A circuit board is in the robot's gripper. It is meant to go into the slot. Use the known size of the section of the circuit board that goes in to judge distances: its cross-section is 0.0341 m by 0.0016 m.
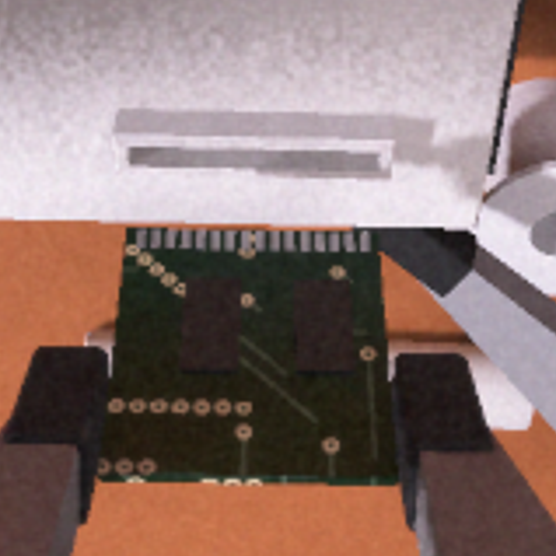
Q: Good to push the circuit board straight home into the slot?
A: Yes. It's lined up and straight, so guide it straight in.
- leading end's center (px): (252, 232)
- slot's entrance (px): (254, 159)
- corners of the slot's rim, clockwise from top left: (127, 146), (380, 151), (378, 171), (128, 166)
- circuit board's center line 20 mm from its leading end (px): (250, 348)
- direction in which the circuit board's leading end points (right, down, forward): [0.00, -0.66, 0.75]
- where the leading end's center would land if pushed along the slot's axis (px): (254, 157)
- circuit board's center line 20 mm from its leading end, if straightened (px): (250, 348)
